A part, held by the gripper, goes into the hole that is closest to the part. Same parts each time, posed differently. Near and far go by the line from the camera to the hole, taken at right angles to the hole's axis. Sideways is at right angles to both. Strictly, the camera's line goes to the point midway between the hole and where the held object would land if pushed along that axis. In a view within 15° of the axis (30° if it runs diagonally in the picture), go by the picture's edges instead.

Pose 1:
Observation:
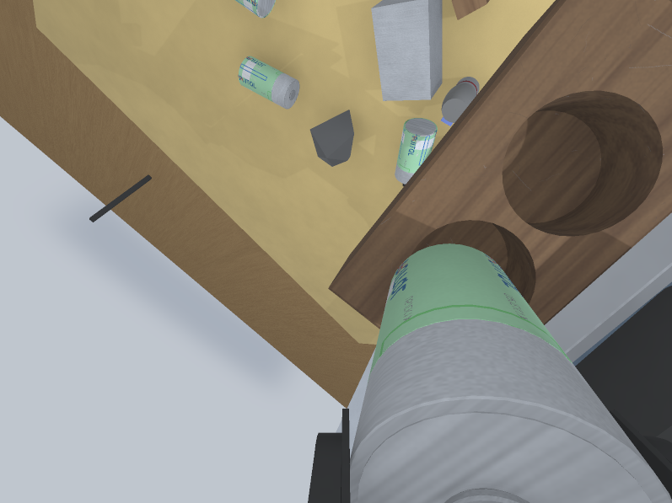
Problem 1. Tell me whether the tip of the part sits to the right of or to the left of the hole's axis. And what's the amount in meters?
0.0071 m left

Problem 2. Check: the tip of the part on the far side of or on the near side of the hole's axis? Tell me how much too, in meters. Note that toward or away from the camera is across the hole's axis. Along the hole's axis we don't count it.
0.0022 m to the far side

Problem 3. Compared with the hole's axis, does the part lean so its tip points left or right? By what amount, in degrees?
4° right

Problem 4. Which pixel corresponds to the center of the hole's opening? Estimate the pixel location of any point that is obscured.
[467, 281]

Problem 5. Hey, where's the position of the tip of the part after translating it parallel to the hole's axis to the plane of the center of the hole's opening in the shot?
[446, 297]

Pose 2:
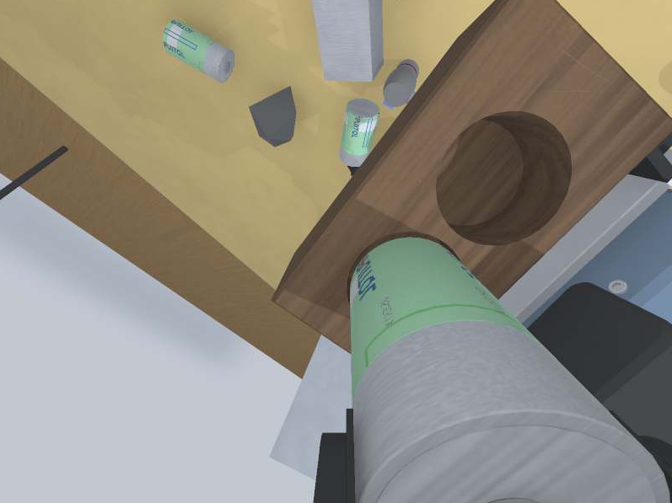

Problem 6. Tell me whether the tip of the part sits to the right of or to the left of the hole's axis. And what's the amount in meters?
0.0000 m

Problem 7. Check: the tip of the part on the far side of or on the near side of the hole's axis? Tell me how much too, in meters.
0.0000 m

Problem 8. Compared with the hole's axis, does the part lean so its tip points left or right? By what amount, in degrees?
0°

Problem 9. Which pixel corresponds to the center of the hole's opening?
[405, 288]

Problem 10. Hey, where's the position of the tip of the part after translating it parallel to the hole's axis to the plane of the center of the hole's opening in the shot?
[405, 288]

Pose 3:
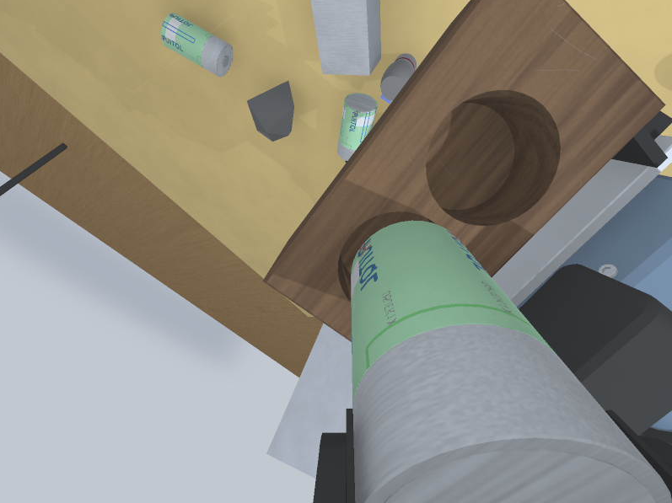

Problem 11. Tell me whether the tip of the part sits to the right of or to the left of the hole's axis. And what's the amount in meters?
0.0026 m right

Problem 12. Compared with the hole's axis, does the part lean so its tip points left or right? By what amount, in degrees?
3° right

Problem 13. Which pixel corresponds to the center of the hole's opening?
[396, 269]

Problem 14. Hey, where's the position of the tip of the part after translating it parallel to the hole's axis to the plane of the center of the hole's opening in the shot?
[406, 269]

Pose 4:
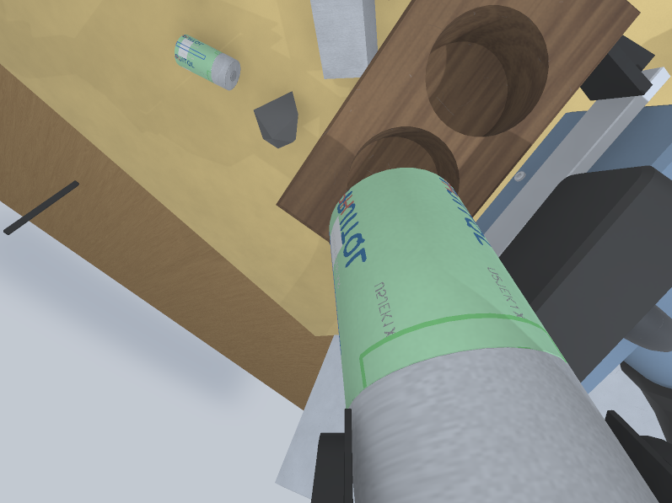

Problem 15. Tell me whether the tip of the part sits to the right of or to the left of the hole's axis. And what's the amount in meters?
0.0053 m left

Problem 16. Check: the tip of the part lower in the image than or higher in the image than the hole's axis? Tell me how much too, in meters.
0.0098 m lower

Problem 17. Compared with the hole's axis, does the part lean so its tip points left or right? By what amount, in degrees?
6° left

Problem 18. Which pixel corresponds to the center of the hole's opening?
[402, 185]

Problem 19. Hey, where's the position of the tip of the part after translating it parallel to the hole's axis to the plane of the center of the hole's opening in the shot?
[384, 216]

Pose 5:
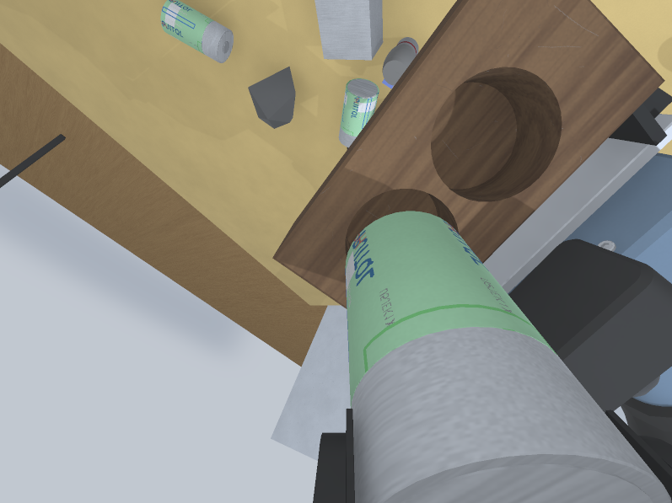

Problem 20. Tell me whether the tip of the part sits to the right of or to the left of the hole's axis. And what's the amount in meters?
0.0018 m left

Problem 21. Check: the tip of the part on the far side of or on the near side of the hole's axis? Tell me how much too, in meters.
0.0019 m to the far side

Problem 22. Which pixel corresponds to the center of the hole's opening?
[401, 245]

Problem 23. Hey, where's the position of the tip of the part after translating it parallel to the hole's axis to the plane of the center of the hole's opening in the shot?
[398, 253]

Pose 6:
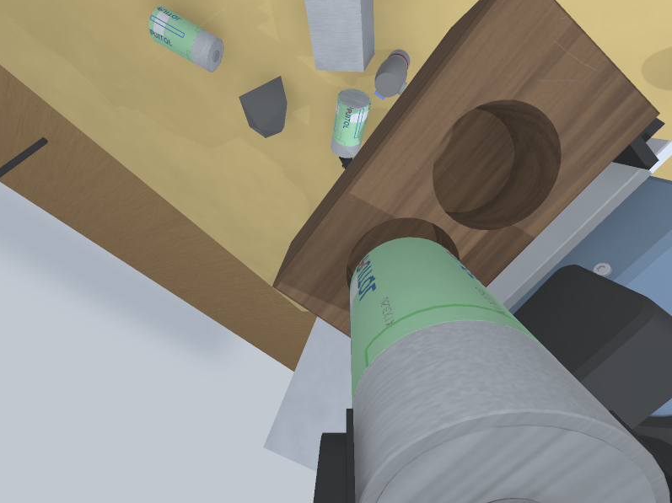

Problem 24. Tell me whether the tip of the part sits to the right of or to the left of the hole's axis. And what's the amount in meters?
0.0014 m left

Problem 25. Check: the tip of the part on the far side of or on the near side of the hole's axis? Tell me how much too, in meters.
0.0026 m to the far side

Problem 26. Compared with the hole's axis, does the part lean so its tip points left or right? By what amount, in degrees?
1° right

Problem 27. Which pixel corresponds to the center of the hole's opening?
[403, 273]

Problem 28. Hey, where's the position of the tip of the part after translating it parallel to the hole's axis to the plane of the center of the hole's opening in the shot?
[402, 282]

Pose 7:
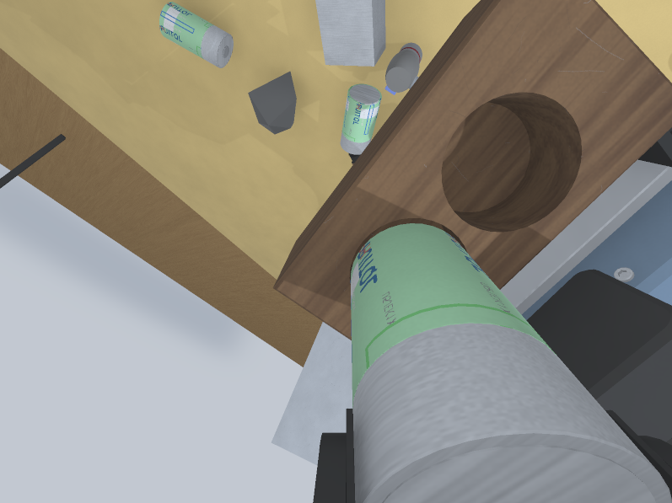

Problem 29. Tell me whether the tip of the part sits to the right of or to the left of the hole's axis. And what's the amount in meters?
0.0004 m left

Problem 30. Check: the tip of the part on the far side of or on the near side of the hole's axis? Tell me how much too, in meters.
0.0007 m to the near side

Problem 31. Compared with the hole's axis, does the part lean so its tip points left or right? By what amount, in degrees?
1° right

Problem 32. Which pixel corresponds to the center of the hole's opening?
[409, 276]

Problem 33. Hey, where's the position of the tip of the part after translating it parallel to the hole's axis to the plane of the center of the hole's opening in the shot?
[407, 274]
